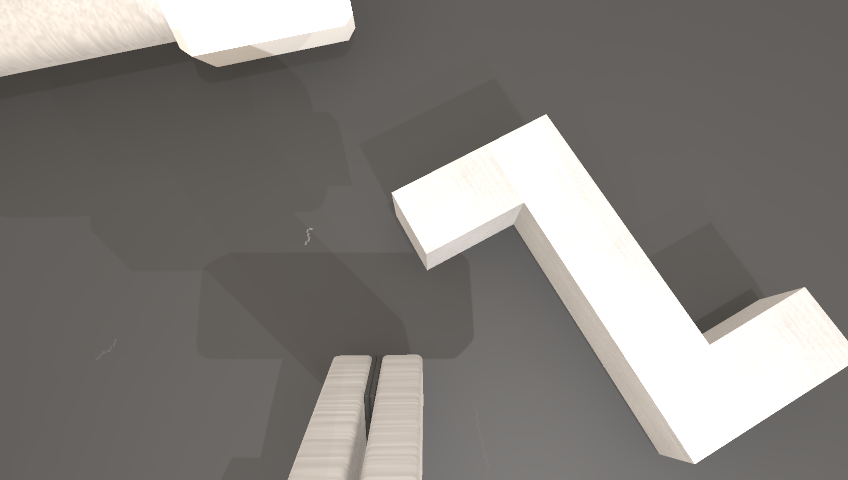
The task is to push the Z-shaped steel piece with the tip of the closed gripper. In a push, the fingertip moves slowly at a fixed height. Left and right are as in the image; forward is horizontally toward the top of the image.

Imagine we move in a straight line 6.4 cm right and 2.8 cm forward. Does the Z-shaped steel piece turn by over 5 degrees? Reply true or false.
false

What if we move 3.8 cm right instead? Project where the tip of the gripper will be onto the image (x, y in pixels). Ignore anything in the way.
(529, 379)

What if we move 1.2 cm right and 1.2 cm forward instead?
(424, 330)
